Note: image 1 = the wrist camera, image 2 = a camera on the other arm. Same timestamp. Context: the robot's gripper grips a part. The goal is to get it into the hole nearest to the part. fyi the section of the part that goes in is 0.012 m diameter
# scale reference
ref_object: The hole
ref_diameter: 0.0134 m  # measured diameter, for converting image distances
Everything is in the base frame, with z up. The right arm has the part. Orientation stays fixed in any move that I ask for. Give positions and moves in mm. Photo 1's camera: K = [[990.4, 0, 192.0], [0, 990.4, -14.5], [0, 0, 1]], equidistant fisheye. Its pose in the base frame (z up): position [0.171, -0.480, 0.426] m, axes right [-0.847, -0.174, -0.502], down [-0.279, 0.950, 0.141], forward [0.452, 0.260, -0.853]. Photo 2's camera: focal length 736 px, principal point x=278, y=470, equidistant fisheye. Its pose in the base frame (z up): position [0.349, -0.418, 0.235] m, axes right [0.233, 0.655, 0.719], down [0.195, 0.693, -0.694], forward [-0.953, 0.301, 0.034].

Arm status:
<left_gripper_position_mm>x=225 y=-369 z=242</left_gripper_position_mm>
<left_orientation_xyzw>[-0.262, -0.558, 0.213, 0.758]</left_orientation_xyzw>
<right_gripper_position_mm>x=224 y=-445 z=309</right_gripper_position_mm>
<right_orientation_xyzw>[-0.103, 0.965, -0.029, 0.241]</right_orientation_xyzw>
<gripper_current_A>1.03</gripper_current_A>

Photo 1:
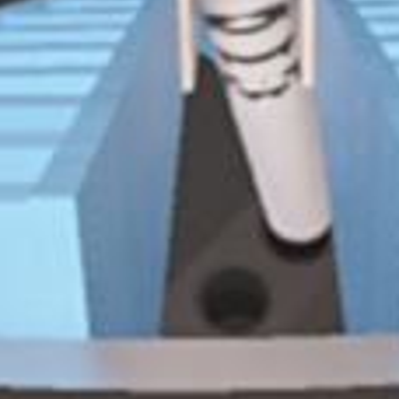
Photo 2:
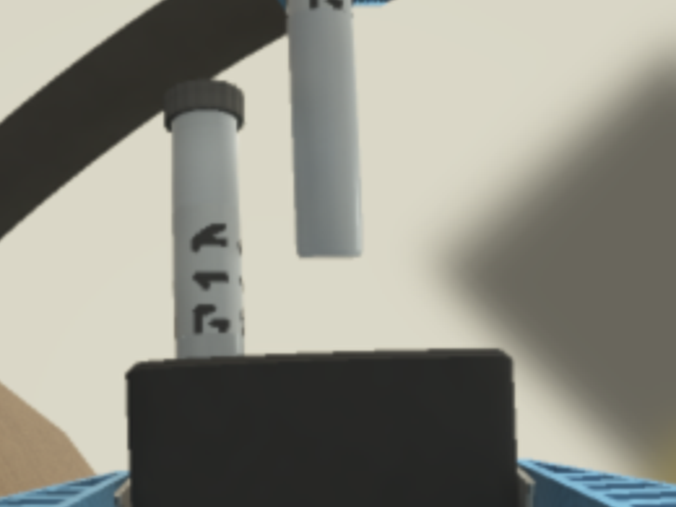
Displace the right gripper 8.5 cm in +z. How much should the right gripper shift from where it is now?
x=0 y=0 z=85
